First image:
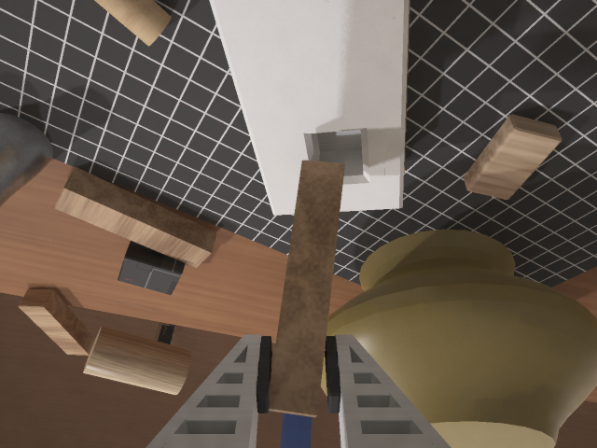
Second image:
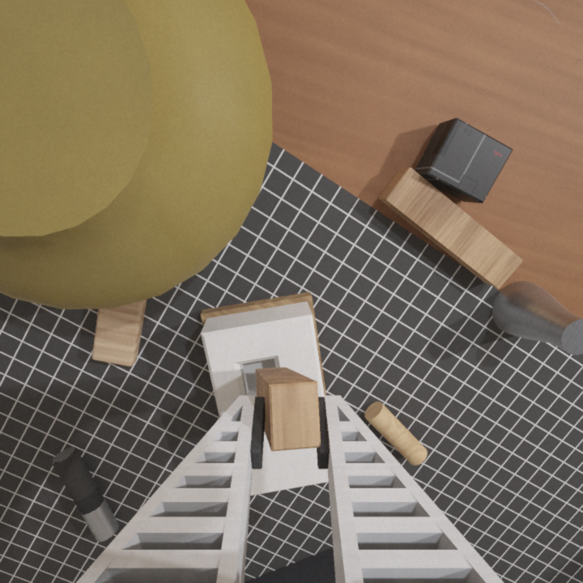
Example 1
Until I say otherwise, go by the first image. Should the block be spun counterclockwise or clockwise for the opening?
Counterclockwise

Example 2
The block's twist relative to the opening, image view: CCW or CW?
CW

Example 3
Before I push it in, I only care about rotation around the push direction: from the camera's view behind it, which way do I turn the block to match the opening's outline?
Counterclockwise

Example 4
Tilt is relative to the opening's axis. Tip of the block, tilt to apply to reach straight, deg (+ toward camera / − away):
-21°

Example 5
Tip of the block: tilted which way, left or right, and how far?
5° to the right

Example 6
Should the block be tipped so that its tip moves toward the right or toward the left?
Its tip should move toward the left.

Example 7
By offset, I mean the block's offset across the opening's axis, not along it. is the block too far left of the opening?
yes

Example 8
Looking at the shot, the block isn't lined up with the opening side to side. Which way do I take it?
Right

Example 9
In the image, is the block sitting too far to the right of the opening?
No
